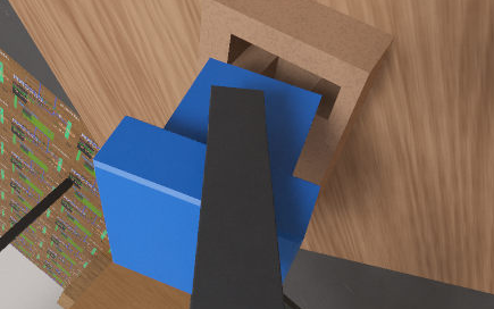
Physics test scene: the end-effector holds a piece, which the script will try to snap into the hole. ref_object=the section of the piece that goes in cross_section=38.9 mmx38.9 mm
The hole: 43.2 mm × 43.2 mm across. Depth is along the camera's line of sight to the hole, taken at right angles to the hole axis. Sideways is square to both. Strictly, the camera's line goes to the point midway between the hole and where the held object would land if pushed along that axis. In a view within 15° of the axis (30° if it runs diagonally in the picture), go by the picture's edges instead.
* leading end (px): (255, 117)
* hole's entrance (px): (272, 104)
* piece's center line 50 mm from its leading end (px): (202, 227)
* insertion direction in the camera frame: [0.52, -0.65, 0.56]
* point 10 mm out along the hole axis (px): (259, 120)
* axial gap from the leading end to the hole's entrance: 12.3 mm
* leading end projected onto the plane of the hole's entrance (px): (272, 98)
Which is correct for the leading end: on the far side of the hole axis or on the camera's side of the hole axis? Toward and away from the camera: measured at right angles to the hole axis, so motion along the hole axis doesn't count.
camera's side
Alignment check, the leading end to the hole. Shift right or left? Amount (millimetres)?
right, 1.6 mm
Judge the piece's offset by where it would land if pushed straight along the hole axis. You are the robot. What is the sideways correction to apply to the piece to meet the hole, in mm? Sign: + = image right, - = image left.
+1.6 mm
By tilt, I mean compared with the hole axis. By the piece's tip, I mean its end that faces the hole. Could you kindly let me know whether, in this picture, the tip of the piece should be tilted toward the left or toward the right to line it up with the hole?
The tip should be tilted toward the right.
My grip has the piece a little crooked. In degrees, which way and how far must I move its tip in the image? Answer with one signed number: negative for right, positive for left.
-11°
